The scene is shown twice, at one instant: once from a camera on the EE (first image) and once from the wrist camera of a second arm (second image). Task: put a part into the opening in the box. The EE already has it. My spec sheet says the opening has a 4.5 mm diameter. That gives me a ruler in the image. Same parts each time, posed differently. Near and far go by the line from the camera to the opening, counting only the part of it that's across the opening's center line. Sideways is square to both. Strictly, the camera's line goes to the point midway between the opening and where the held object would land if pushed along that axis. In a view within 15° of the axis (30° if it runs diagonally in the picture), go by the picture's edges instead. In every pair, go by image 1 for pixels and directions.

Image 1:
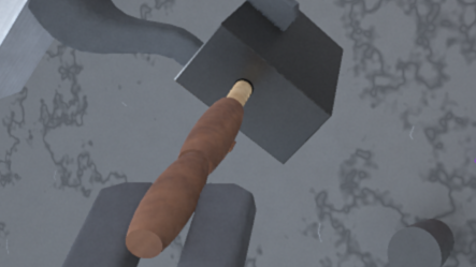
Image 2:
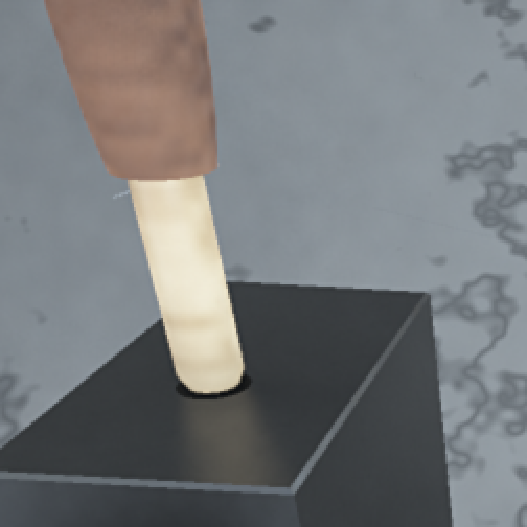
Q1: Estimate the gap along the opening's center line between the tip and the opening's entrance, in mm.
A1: 0.2

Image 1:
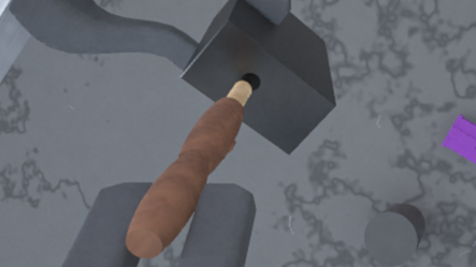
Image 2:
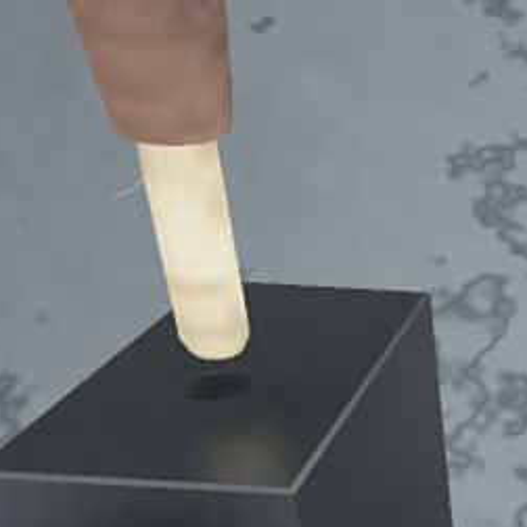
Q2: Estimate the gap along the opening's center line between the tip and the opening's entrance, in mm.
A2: 3.0

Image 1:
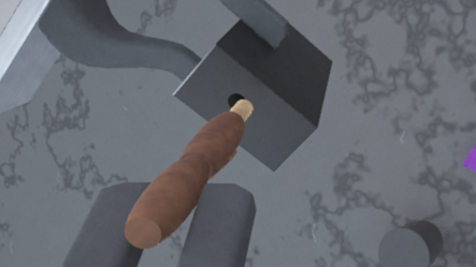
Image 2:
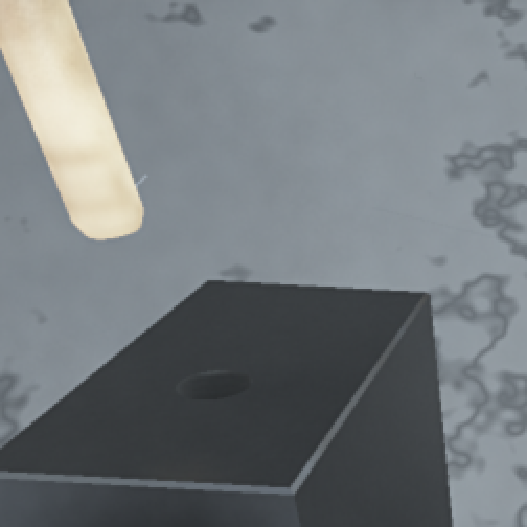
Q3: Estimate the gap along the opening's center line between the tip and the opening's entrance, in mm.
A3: 9.2
